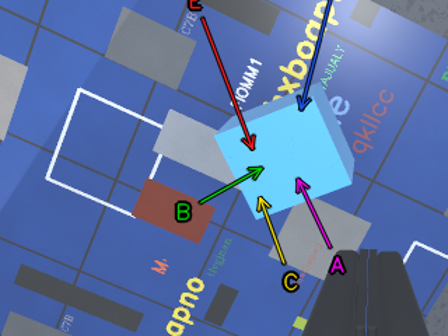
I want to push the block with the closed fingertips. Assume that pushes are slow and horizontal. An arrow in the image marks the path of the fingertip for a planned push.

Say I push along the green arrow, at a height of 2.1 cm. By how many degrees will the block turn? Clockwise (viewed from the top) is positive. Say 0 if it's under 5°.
0
